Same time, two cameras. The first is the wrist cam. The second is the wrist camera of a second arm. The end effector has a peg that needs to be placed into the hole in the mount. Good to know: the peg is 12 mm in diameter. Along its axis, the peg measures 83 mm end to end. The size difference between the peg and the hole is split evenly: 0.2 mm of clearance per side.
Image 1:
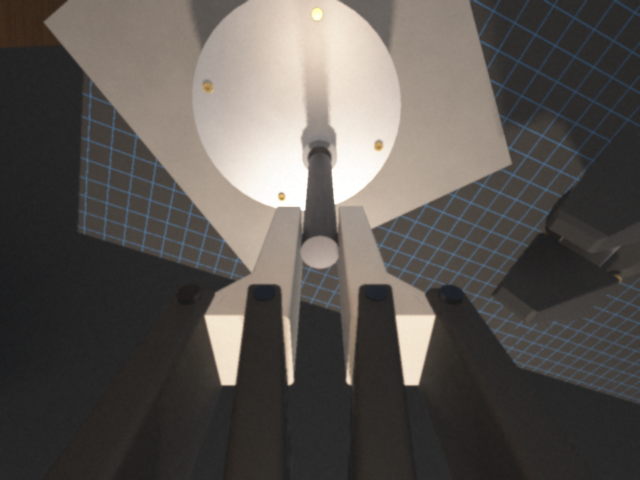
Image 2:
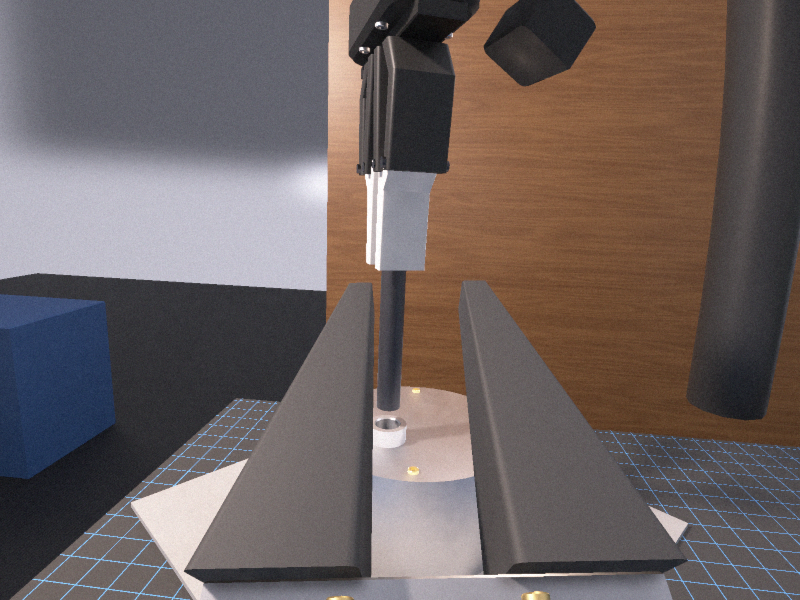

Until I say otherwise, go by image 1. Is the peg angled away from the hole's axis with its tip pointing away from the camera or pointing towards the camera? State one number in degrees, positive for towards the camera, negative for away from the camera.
0

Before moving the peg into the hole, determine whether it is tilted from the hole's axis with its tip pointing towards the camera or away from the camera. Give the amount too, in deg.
0°
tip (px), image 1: [320, 164]
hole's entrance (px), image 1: [319, 158]
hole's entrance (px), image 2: [387, 423]
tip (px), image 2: [388, 406]
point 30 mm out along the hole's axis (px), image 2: [389, 368]
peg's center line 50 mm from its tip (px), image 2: [392, 311]
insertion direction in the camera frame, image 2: [-0.04, 0.98, 0.20]
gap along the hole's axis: 9.5 mm
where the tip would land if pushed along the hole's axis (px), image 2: [387, 423]
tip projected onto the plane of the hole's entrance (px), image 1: [320, 158]

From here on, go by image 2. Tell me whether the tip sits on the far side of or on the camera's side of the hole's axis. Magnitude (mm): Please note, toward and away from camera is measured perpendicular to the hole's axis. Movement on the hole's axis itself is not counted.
camera's side, 0.2 mm

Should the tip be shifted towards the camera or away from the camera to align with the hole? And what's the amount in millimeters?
away, 0.2 mm
